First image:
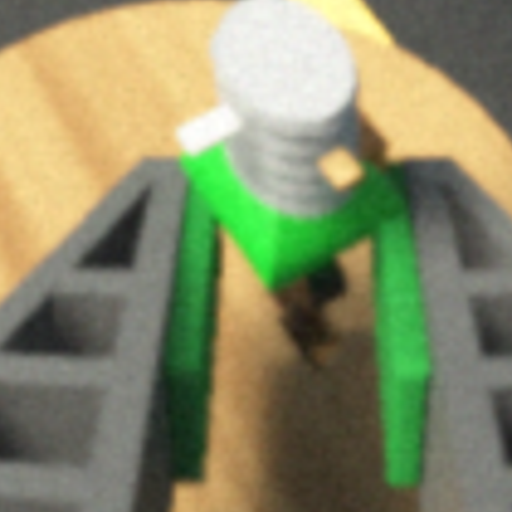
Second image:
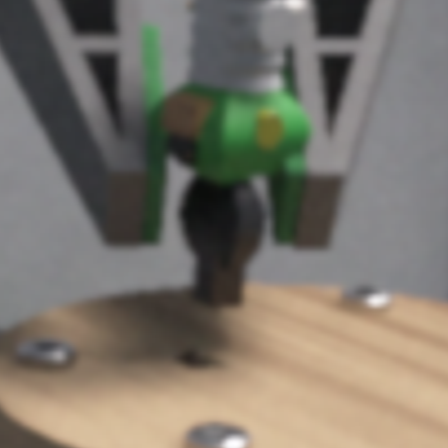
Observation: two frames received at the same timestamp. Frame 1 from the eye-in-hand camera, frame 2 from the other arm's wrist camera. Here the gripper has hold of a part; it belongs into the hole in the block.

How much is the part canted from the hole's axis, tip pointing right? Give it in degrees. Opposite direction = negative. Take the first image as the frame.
1
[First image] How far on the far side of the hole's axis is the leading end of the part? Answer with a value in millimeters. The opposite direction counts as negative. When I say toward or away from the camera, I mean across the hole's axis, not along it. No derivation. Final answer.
0.5
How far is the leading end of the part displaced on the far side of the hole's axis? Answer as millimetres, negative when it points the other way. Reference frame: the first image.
0.5
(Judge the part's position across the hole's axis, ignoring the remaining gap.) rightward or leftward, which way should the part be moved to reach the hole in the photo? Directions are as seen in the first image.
rightward
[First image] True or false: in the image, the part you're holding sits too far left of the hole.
True
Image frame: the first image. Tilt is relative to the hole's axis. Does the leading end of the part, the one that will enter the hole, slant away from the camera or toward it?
toward
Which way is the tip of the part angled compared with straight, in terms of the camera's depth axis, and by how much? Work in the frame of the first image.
Toward the camera, 2°
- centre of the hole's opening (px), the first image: x=315, y=335
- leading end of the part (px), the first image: x=296, y=299
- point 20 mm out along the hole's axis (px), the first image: x=317, y=240
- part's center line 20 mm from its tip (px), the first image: x=291, y=184
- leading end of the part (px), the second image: x=214, y=302
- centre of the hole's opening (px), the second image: x=195, y=360
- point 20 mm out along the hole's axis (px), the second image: x=204, y=188
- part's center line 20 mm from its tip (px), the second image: x=229, y=125
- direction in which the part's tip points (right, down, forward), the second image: [-0.02, 0.91, 0.42]
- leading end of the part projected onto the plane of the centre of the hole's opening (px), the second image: x=210, y=362
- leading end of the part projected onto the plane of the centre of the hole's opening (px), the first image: x=296, y=330
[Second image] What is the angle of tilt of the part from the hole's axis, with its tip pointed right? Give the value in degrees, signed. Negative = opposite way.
-1
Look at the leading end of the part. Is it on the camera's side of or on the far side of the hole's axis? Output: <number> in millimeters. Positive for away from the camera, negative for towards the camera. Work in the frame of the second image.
-0.3
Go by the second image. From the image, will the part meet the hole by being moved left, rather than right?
Yes
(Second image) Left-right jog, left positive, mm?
1.7 mm
